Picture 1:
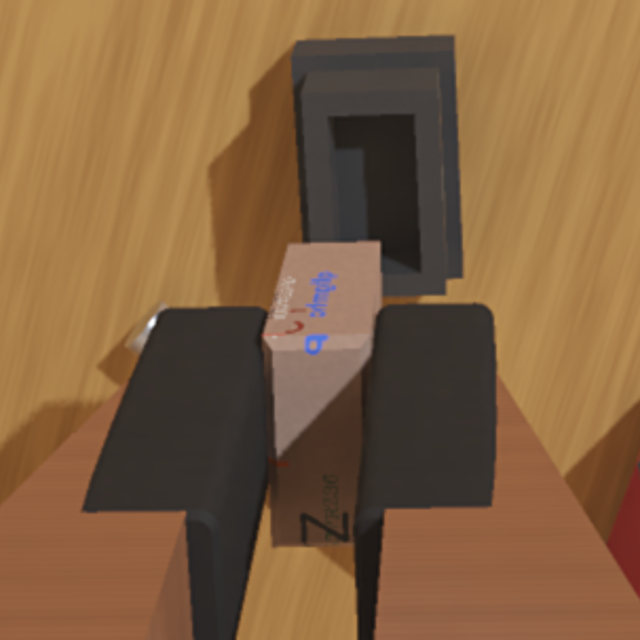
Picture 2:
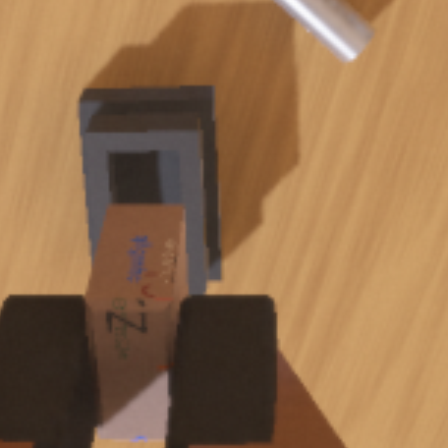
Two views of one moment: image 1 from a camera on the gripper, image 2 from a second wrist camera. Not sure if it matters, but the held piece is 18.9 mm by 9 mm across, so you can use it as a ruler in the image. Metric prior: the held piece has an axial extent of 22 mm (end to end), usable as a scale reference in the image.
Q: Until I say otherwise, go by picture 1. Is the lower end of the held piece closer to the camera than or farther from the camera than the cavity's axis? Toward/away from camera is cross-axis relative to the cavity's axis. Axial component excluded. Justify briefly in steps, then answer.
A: Picture 1: leading end at (337,330), cavity at (375,195)
Picture 2: leading end at (150,269), cavity at (147,216)
Let g be the gap along the axis, d the offset away from picture 1's camera, and s the offset to the right in picture 1
s ≈ -1.9 mm
In picture 1 it looks 13.5 mm out along the axis: 0.41 g + 0.91 d + 0.01 s = 13.5
In picture 2 it looks 6.4 mm out along the axis: 0.41 g - 0.91 d + 0.04 s = 6.4
Solving: g = 24.4 mm, d = 3.9 mm
=> Farther
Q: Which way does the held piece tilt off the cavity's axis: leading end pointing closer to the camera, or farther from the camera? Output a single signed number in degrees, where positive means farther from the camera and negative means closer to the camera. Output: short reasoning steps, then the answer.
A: If it were straight, the held piece would be seen about 29° from end-on
It's seen about 25° from end-on
Its rear end leans 29 - 25 = 4° closer to the camera, so its leading end points farther from the camera
=> 4
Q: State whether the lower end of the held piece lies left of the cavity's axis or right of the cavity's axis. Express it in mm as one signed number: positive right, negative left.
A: -1.9
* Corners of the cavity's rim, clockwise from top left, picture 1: (327,116), (414,113), (421,273), (336,276)
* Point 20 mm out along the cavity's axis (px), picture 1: (364,276)
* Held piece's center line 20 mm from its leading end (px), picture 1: (321,432)
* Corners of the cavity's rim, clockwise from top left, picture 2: (106,152), (178,150), (186,277), (116,278)
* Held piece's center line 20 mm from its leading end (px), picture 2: (135,364)
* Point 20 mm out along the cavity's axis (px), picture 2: (134,279)
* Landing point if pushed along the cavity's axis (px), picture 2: (163,192)
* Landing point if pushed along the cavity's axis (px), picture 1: (354,225)
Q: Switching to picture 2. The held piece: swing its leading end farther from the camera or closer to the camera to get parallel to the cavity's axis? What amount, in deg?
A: Farther, 5°
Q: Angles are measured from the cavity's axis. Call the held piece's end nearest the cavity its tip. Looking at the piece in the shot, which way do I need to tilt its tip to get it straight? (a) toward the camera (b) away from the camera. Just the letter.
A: b
